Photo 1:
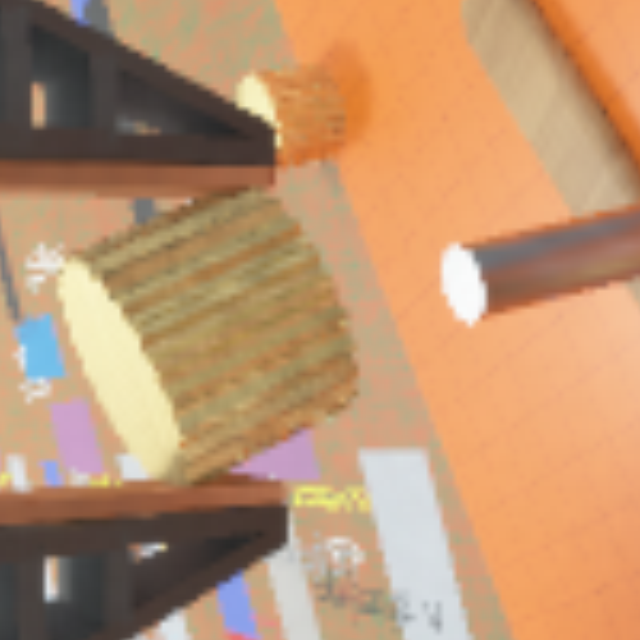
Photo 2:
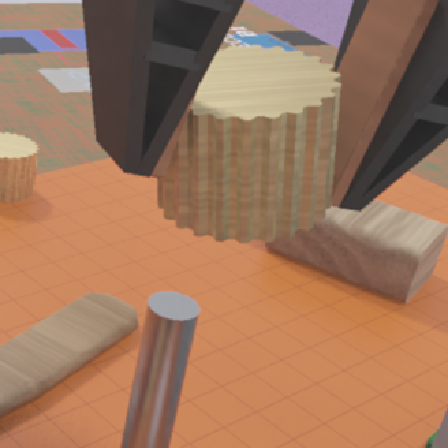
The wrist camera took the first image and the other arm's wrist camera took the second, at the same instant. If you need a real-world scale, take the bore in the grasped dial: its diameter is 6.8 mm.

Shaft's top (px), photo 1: (462, 284)
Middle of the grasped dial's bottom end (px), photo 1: (288, 296)
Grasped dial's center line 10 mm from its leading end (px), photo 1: (171, 353)
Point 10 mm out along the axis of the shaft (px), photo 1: (355, 310)
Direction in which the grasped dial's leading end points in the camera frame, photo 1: [0.82, -0.42, 0.40]
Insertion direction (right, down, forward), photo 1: [0.88, -0.22, 0.42]
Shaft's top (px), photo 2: (173, 305)
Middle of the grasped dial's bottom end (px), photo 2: (242, 197)
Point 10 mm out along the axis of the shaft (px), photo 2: (188, 234)
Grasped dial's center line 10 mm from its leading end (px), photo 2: (244, 115)
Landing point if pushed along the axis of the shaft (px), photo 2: (212, 327)
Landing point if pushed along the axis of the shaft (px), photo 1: (487, 249)

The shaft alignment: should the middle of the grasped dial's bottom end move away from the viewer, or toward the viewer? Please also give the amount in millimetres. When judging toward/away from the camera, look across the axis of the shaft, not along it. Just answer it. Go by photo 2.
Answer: Away, 3.1 mm

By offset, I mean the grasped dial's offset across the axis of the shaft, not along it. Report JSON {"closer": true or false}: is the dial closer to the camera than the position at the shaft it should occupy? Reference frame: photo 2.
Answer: {"closer": true}

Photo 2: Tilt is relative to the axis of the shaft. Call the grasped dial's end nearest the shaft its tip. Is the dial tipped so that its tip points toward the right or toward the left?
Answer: Its tip points toward the right.

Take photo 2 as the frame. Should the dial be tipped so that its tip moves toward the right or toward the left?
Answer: Its tip should move toward the left.

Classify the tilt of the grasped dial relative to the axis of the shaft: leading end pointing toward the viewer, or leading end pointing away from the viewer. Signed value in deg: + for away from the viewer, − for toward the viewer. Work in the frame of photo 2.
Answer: 7

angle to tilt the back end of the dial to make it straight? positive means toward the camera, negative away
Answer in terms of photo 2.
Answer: -7°
